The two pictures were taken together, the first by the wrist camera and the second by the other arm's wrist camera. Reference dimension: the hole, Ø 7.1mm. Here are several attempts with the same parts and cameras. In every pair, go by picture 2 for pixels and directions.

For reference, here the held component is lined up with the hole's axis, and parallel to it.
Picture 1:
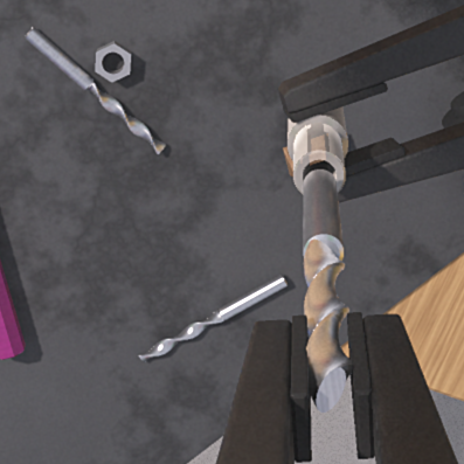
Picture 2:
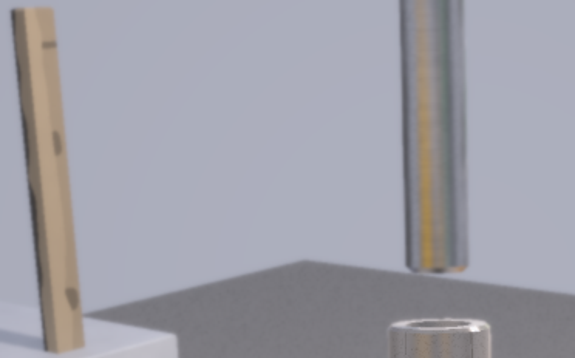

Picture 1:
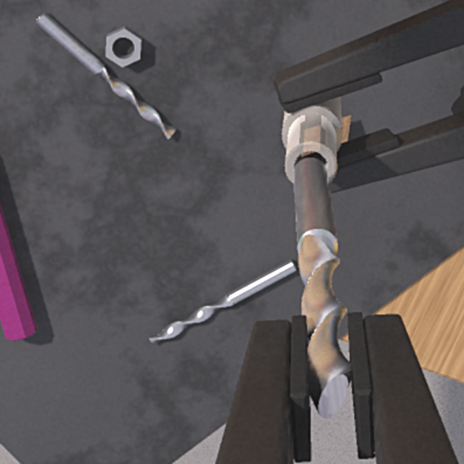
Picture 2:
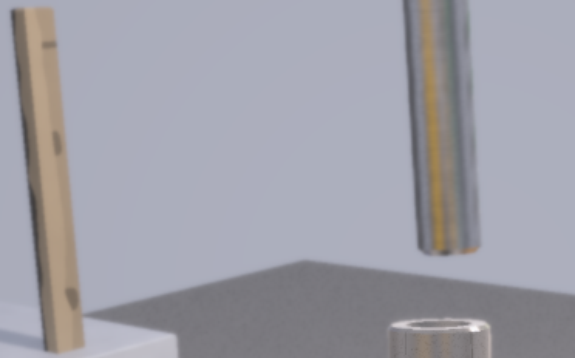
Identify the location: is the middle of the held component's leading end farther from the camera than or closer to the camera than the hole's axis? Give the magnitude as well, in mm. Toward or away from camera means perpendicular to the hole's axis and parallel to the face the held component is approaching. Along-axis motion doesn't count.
0 mm

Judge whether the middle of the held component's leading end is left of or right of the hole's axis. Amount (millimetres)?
right, 1 mm

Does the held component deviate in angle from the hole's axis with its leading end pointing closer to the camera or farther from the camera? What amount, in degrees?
farther, 2.4 deg

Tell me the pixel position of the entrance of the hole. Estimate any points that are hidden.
(438,324)

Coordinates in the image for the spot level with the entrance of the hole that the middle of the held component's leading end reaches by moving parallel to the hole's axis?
(451,324)

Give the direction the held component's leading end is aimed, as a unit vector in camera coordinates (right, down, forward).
[0.06, 0.99, 0.13]

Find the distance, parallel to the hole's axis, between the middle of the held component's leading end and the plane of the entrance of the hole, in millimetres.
8 mm
